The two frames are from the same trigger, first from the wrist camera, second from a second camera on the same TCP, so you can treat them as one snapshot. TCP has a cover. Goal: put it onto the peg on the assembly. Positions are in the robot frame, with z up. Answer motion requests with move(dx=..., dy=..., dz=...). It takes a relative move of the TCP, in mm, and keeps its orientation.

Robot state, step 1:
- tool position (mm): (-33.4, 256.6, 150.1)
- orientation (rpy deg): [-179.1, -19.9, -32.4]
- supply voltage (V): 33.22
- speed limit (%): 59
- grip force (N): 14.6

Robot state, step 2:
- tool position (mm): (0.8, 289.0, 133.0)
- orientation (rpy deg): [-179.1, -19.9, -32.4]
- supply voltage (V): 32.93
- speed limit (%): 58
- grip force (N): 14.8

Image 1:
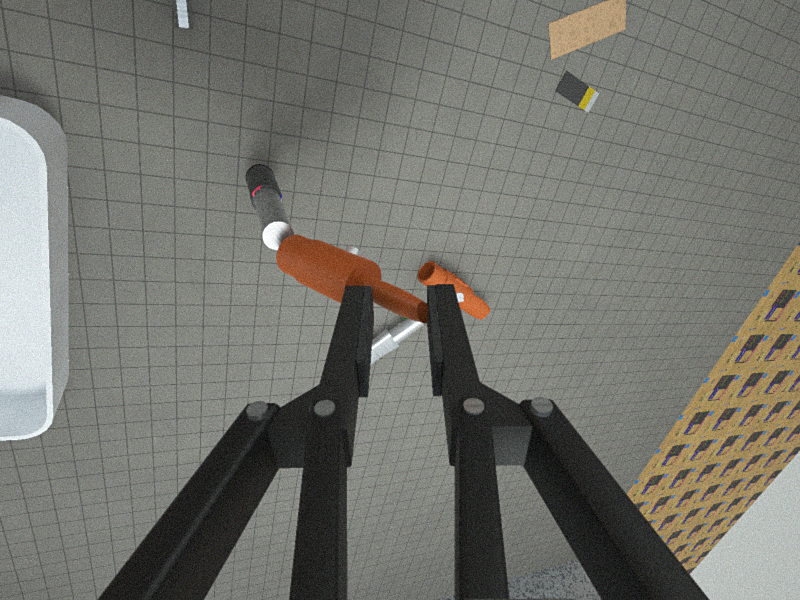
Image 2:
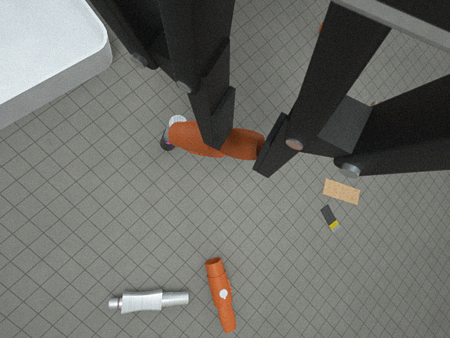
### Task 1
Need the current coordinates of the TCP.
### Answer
(0.8, 289.0, 133.0)
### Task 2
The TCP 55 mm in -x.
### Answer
move(dx=-55.0, dy=0.0, dz=0.0)
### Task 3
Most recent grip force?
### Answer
14.8 N
